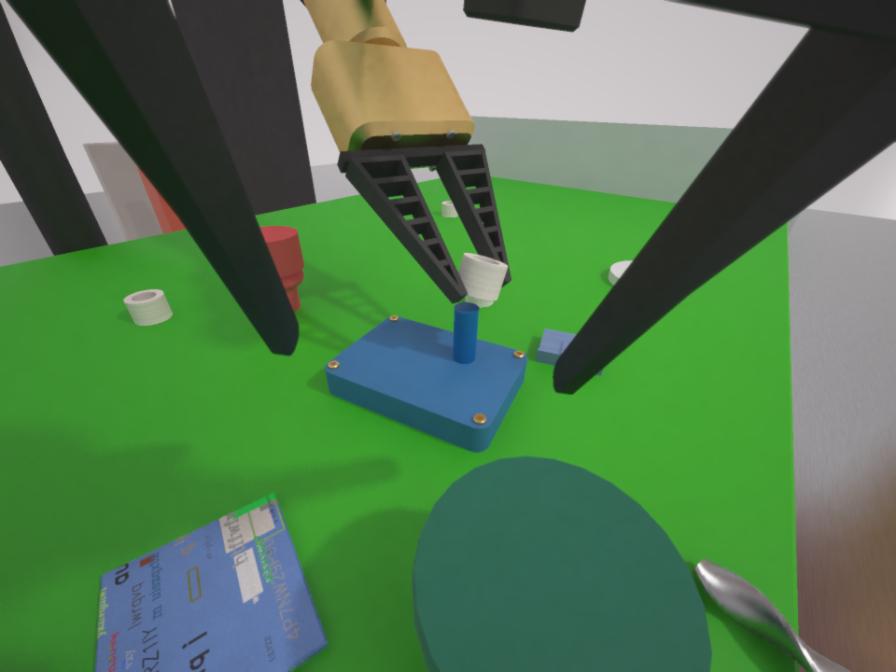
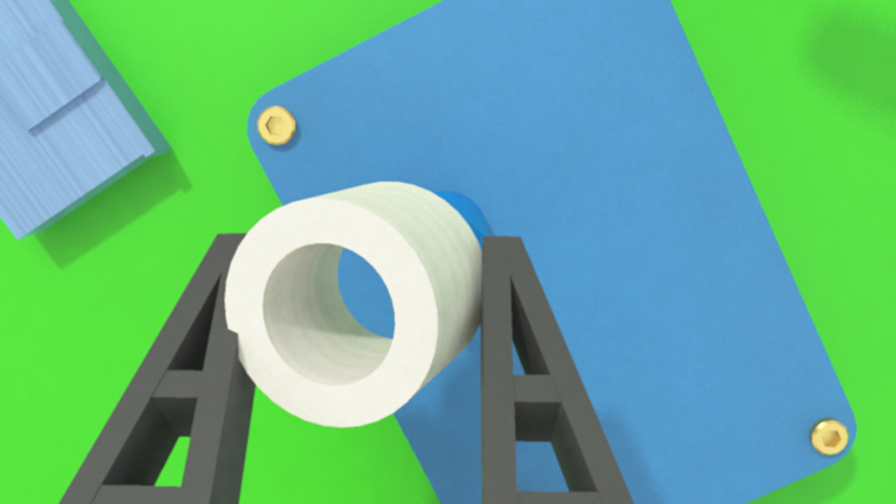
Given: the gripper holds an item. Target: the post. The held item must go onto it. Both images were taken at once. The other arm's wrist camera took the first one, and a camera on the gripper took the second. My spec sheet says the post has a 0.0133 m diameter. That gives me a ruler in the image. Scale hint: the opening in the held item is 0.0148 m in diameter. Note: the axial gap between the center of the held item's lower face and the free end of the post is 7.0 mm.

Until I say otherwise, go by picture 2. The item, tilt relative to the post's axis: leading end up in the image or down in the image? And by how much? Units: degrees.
1° up

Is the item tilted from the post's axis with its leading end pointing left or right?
right

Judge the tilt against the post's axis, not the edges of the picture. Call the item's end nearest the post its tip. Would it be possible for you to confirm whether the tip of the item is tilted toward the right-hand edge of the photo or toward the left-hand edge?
It is tilted toward the right-hand edge.
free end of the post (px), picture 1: [466, 307]
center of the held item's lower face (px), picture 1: [475, 293]
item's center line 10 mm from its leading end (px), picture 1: [481, 274]
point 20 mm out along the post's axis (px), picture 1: [468, 272]
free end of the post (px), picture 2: [443, 268]
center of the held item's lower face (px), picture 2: [393, 279]
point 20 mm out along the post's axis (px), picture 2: [440, 304]
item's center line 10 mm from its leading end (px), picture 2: [359, 297]
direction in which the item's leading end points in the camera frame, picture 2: [0.32, -0.17, 0.93]
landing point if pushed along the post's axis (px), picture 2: [397, 268]
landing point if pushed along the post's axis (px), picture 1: [475, 304]
